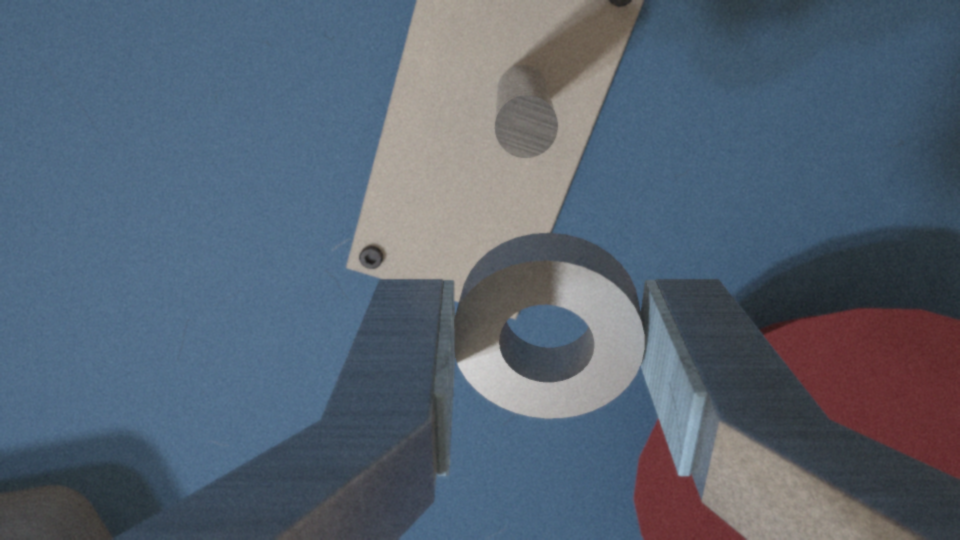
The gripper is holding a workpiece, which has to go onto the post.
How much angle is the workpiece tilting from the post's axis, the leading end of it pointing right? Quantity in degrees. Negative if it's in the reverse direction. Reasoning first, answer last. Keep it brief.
Leading end at x=548, y=311
10 mm back along its center line: x=545, y=357
If it were straight, that would be at x=552, y=352
The difference has a component of 7.9 px left
At about 8.51 px/mm, that's 7.9 / 8.51 = 0.9 mm
Its back end leans asin(0.9 / 10) = 5° that way, so its leading end points right
=> 5
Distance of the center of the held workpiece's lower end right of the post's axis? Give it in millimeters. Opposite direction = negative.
0.1
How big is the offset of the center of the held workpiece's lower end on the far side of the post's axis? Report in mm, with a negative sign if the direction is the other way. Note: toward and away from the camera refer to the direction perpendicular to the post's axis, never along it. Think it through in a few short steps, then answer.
Leading end at x=548, y=311, post at x=526, y=127
Gap along the axis ≈ 39.7 mm
Pushed straight on, it lands at x=536, y=208
Its miss has a component of 81.5 px away from the camera
Scale that way ≈ 5.37 px/mm
Offset = 81.5 / 5.37 = 15.2 mm
=> 15.2
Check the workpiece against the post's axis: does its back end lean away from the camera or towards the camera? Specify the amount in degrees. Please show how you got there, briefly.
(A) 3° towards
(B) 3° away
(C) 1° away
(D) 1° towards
Leading end at x=548, y=311
10 mm back along its center line: x=545, y=357
If it were straight, that would be at x=552, y=352
The difference has a component of 4.5 px away from the camera
At about 7.22 px/mm, that's 4.5 / 7.22 = 0.6 mm
Its back end leans asin(0.6 / 10) = 3° that way, so its leading end points towards the camera
=> B
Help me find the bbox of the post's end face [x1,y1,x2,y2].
[494, 95, 558, 158]
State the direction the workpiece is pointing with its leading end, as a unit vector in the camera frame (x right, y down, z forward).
[0.12, -0.49, 0.87]
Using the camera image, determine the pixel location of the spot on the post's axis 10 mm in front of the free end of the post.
x=527, y=141
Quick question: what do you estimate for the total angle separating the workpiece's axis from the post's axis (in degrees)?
6°
